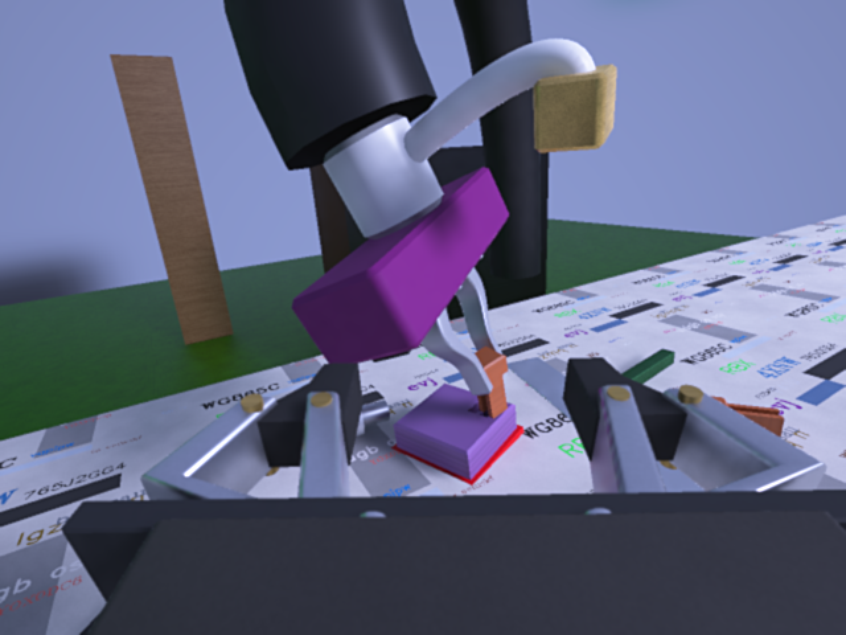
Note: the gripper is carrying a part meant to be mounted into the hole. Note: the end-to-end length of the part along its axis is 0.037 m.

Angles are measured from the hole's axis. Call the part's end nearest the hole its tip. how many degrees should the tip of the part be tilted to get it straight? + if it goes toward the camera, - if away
+6°

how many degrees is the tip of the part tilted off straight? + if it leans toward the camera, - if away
-6°

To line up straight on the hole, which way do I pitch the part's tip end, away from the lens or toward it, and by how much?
Toward the lens, 6°

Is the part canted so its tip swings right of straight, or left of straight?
Right

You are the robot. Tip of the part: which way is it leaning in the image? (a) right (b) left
a

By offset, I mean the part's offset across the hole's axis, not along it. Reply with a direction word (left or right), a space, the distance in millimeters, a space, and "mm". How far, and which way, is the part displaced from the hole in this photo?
right 5.7 mm

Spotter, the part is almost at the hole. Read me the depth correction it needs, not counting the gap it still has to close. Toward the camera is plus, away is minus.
-4.3 mm

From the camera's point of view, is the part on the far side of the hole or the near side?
The near side

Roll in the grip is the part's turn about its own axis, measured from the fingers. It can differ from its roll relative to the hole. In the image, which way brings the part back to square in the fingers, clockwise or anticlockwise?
anticlockwise

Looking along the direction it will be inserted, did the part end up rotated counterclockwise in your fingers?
No

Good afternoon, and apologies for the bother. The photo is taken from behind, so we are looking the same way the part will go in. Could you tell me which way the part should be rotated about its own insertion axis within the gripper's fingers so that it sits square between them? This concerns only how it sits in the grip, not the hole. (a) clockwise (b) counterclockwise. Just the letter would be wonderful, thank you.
b
